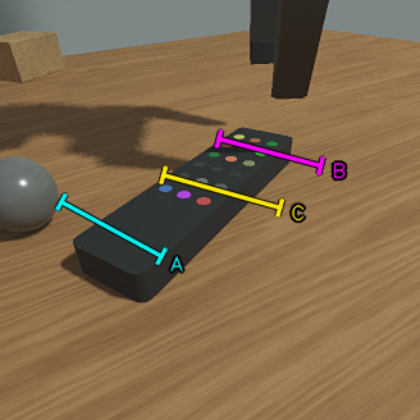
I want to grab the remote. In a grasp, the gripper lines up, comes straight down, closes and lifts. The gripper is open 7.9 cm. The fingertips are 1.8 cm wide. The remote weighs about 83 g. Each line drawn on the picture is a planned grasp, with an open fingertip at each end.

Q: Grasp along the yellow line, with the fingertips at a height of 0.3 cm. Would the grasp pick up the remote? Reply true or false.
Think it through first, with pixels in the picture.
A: Open fingertips: [163, 175] and [280, 207]
Way in: clear.
The fingers overlap it by 1.4 cm from their tips.
Width at the pads: 4.1 cm
Once gripped, the pads press on it head-on.
Weight: about 83 g
Center of mass: [205, 191], 1.2 cm horizontally from the middle of where it's gripped
The pads can hold that.
Answer: true
